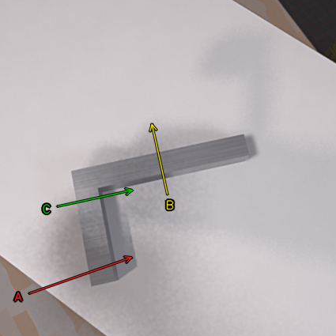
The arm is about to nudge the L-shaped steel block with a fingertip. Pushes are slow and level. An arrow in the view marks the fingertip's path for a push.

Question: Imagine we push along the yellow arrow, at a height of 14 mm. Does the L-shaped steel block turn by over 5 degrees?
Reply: Yes.
